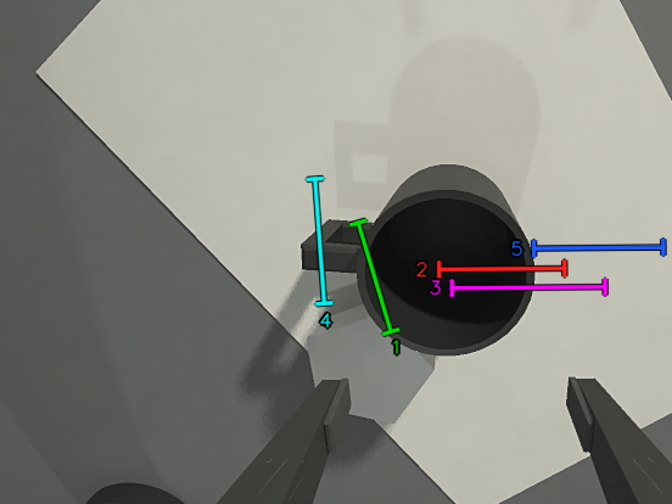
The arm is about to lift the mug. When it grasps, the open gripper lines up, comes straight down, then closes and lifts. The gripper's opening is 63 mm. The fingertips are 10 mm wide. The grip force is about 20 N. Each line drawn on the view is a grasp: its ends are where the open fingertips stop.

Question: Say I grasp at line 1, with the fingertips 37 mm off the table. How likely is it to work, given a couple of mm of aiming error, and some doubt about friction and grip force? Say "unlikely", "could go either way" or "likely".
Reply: likely
